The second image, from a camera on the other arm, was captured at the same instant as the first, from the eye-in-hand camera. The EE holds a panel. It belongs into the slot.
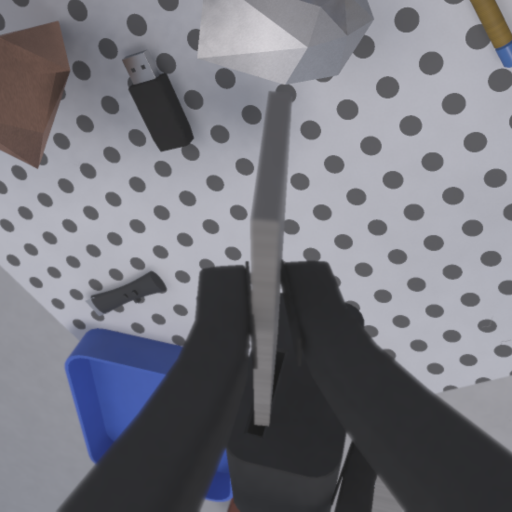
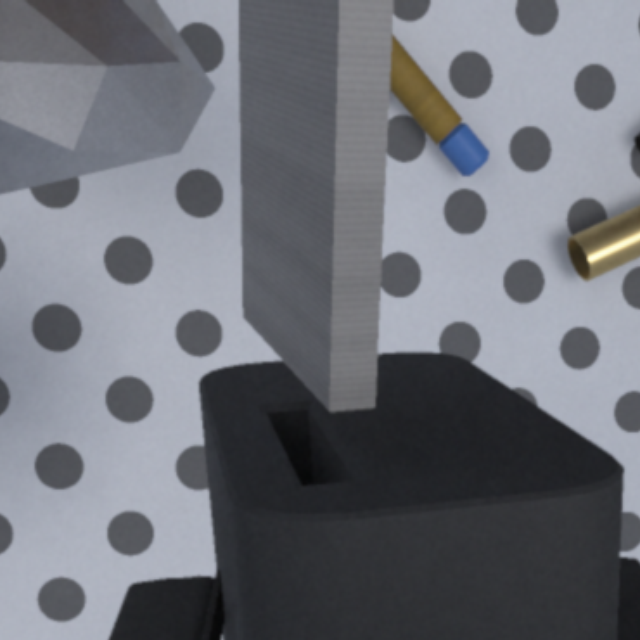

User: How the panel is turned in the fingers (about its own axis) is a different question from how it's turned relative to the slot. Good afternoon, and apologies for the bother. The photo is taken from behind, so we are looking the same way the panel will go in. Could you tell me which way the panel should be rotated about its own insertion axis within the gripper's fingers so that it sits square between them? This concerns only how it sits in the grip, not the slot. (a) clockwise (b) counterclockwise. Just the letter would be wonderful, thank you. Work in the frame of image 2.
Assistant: b
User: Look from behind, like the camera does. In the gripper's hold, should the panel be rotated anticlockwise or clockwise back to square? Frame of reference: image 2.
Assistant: It should be rotated anticlockwise by 9.8 degrees.
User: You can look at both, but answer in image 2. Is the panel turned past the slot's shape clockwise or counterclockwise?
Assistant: counterclockwise
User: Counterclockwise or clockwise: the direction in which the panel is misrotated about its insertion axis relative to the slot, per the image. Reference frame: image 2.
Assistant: counterclockwise
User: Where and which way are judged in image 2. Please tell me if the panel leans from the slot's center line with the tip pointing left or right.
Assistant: Left
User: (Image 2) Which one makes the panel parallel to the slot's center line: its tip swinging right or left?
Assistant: Right
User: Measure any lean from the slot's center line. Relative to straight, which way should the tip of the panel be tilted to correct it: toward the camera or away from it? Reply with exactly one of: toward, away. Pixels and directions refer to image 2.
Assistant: toward
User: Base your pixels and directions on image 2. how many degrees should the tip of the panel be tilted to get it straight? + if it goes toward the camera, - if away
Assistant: +7.1°
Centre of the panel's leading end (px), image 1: (266, 378)
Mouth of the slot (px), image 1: (267, 389)
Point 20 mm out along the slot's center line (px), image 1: (266, 344)
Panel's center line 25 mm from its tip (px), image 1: (268, 330)
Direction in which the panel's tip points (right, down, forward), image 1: [-0.04, 0.58, 0.82]
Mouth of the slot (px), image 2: (306, 437)
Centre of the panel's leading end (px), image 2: (301, 359)
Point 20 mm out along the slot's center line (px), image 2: (288, 158)
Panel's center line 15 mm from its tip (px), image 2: (304, 146)
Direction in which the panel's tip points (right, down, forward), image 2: [-0.06, 0.89, 0.45]
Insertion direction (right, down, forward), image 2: [0.02, 0.94, 0.34]
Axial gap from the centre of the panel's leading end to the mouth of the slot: 6.0 mm
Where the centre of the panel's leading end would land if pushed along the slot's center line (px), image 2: (306, 438)
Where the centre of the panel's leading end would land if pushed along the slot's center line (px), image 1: (266, 390)
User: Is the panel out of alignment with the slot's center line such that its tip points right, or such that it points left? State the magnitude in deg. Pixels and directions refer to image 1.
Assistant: Left, 1.0 degrees
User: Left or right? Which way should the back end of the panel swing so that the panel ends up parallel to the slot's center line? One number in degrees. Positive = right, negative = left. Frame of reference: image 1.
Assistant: -1.0
